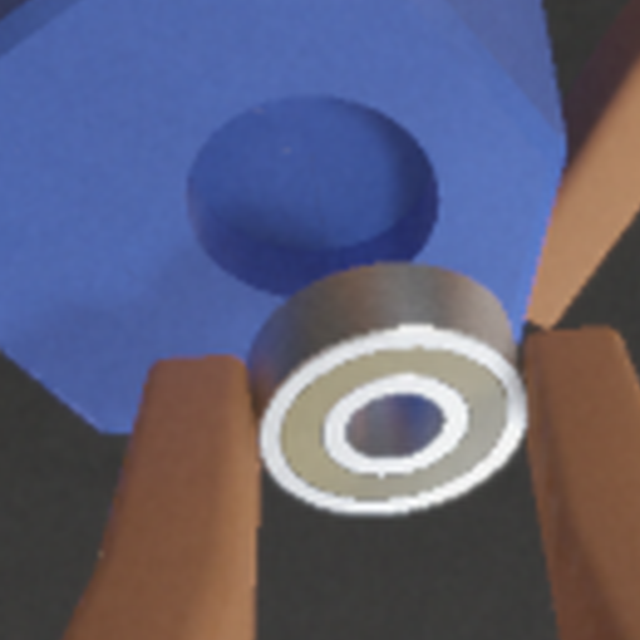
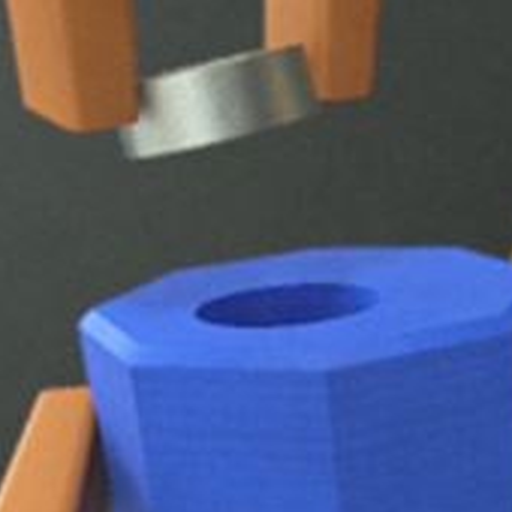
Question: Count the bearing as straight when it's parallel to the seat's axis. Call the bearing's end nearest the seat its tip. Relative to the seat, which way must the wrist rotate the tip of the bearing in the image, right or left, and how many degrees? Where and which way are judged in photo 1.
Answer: Right, 7 degrees
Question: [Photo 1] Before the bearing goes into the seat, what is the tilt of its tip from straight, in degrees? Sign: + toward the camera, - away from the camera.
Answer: +6°
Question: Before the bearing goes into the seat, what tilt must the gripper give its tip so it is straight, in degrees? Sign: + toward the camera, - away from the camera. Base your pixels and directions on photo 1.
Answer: -6°
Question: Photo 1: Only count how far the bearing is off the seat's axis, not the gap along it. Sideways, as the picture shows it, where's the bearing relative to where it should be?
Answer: Too far right
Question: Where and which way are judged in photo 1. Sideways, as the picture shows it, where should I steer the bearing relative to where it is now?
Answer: Further left
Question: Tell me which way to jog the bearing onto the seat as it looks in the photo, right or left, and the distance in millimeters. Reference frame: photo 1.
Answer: Left, 5.3 millimeters
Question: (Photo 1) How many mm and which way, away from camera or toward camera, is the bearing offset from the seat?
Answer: 0.9 mm away from the camera.
